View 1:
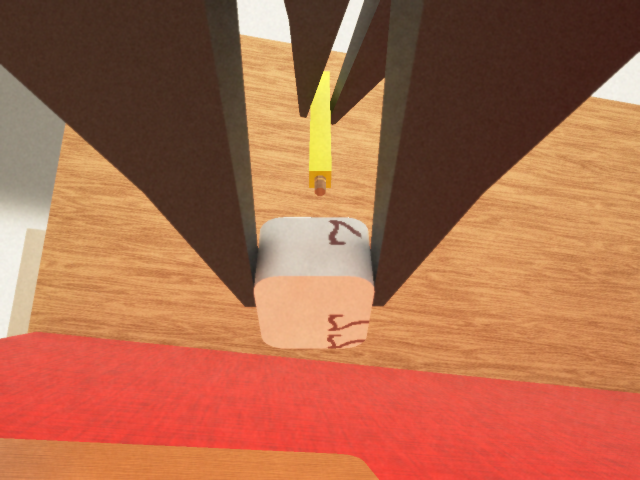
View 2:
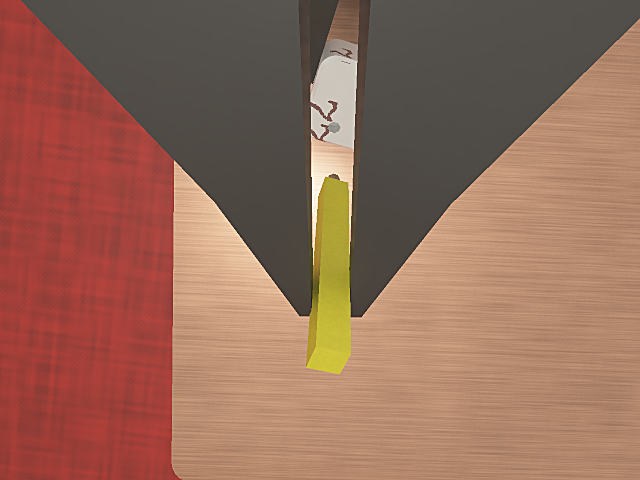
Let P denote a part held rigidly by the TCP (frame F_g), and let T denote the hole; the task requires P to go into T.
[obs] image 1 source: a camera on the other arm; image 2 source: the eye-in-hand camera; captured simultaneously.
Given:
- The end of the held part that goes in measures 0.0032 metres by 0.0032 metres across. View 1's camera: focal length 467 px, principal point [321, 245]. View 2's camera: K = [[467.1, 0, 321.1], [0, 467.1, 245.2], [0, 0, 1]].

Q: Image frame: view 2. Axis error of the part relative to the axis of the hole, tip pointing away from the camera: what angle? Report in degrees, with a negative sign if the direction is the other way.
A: 0
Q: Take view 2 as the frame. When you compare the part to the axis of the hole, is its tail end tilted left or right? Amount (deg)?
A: 0°
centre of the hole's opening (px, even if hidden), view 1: [321, 276]
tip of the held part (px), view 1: [320, 192]
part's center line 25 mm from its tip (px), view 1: [320, 137]
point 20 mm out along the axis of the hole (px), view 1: [320, 216]
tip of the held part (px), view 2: [333, 178]
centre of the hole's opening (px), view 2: [334, 127]
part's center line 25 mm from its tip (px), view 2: [331, 237]
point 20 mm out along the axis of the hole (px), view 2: [333, 160]
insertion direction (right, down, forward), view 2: [0.03, -0.66, 0.75]
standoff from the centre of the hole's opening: 30 mm
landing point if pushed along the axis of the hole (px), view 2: [334, 127]
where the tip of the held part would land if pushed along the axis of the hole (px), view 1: [321, 276]
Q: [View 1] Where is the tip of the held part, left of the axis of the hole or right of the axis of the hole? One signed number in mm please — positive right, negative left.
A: 0
